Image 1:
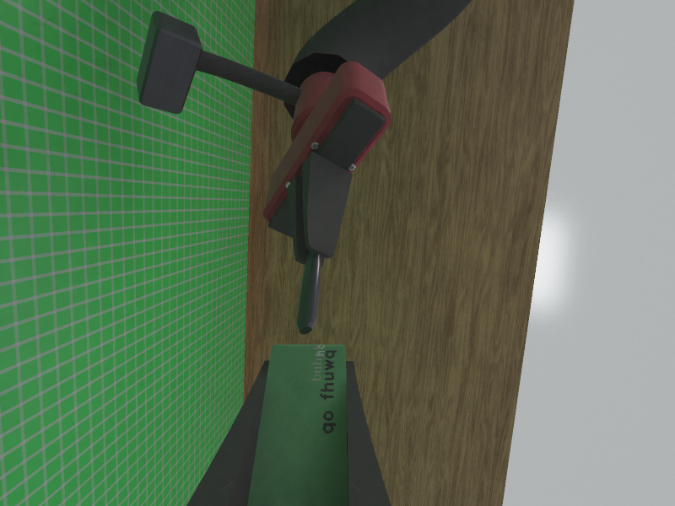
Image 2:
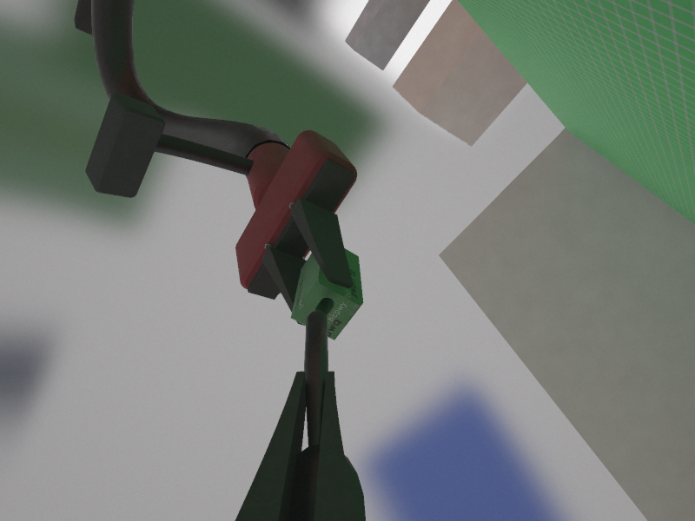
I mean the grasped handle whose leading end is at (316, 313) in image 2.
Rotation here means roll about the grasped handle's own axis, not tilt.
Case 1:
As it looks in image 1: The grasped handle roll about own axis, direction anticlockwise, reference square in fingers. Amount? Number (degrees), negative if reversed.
-13

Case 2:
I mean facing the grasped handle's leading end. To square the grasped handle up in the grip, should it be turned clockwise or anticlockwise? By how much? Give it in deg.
Anticlockwise, 13°

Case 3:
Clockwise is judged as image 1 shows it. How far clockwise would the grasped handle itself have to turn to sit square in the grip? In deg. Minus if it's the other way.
-13

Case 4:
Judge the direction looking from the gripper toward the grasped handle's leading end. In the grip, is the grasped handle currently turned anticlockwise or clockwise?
Anticlockwise
